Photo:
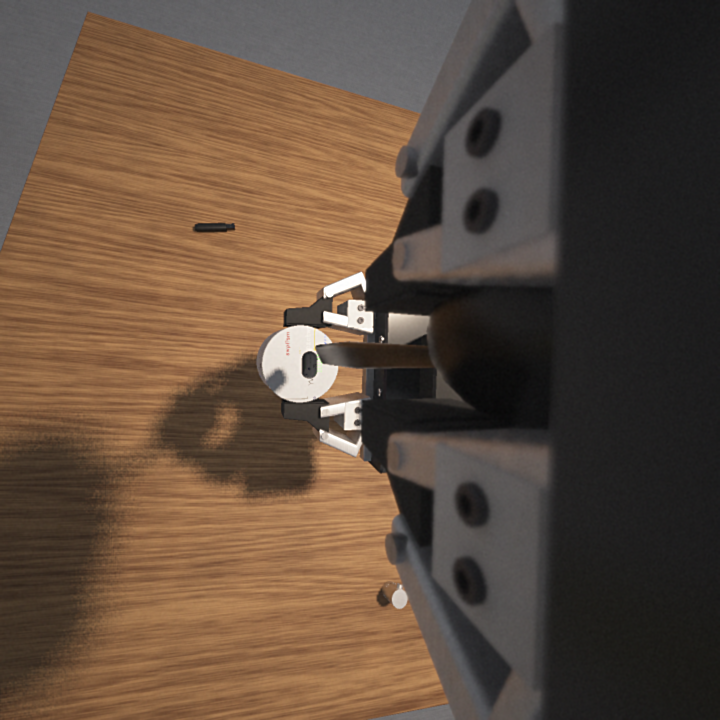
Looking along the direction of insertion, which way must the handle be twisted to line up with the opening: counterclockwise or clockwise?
clockwise

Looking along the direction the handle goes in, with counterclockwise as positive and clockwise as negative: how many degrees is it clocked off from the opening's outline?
26°

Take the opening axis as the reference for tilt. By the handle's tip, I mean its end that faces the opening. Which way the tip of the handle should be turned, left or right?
It should be turned to the left.

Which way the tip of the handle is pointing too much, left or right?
It points too much to the right.

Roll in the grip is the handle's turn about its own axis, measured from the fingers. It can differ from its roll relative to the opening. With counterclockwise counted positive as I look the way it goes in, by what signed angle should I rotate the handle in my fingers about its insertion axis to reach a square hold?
-26°

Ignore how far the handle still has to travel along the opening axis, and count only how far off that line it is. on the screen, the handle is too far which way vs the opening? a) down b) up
b

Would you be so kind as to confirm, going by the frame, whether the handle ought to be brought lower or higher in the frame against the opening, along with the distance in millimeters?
Lower, 7.3 mm

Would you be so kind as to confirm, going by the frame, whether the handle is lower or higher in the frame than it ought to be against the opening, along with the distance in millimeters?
Higher, 7.3 mm

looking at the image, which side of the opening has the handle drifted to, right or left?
left

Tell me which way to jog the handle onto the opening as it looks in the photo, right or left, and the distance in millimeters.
Right, 2.6 millimeters
